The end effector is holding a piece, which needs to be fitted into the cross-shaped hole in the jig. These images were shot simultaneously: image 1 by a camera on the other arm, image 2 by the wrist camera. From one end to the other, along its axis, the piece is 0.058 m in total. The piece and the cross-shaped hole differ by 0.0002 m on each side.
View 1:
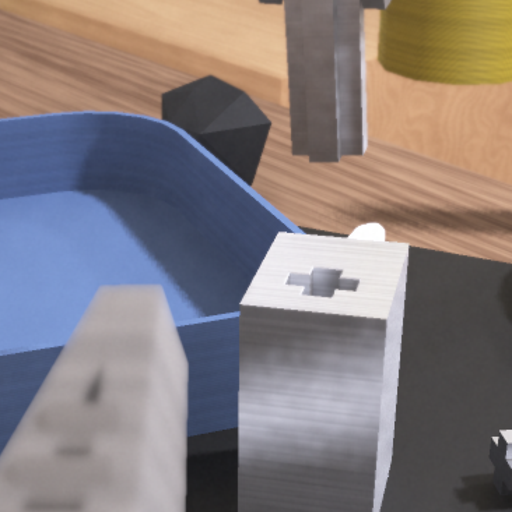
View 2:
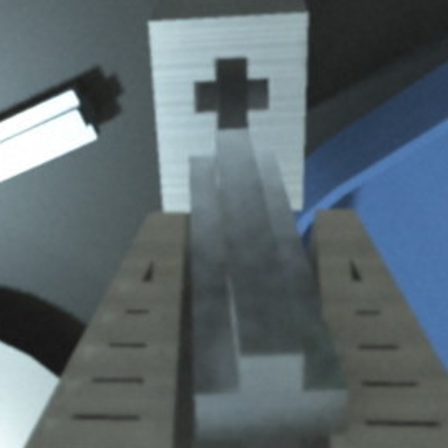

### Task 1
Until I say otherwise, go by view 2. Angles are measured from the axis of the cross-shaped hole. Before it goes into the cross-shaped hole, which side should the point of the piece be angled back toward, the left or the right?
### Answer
It should be angled back toward the right.
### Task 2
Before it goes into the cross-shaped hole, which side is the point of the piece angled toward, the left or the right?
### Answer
It's angled toward the left.
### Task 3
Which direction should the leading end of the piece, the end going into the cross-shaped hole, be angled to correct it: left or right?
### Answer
right
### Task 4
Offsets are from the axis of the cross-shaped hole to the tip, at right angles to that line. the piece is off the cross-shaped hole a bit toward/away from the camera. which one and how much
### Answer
away, 4 mm
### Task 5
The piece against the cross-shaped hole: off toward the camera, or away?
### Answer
away
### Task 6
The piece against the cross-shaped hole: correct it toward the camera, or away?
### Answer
toward the camera
